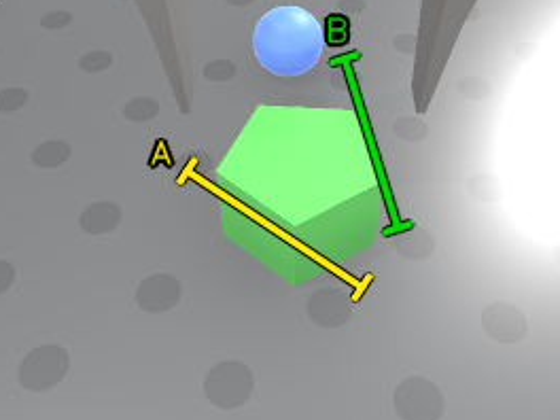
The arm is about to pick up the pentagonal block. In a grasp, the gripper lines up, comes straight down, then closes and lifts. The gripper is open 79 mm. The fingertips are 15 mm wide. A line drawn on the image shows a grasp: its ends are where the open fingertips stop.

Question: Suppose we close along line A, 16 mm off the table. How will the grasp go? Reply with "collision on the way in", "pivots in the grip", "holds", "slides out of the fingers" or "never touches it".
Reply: holds
